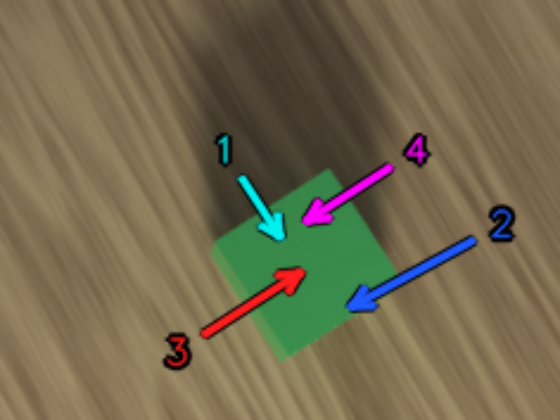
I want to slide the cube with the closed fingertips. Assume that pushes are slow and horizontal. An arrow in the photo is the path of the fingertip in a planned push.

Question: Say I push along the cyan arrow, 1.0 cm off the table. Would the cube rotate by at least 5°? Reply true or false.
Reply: false
